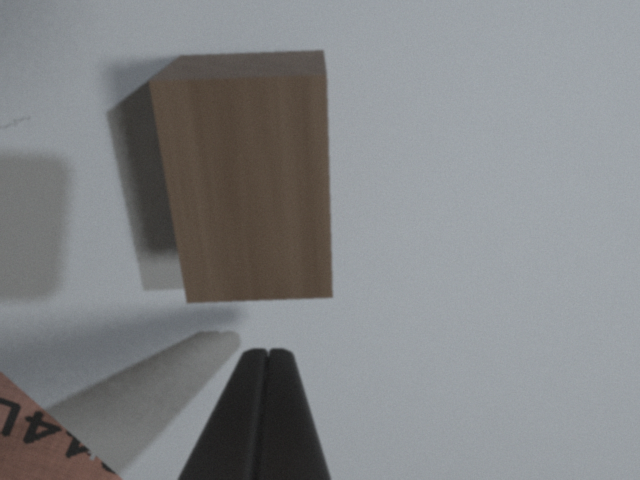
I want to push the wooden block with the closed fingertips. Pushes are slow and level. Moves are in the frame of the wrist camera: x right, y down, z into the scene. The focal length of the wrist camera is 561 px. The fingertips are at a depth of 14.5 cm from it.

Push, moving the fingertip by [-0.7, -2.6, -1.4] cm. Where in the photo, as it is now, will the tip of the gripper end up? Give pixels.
[234, 255]

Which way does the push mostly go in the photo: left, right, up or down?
up

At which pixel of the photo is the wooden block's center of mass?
[255, 175]

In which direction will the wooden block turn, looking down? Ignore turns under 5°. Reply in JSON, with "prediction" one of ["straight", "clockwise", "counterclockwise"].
{"prediction": "clockwise"}

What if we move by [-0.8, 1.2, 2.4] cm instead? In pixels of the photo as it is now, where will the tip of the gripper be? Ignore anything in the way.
[250, 378]

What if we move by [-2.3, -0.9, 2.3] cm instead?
[200, 310]
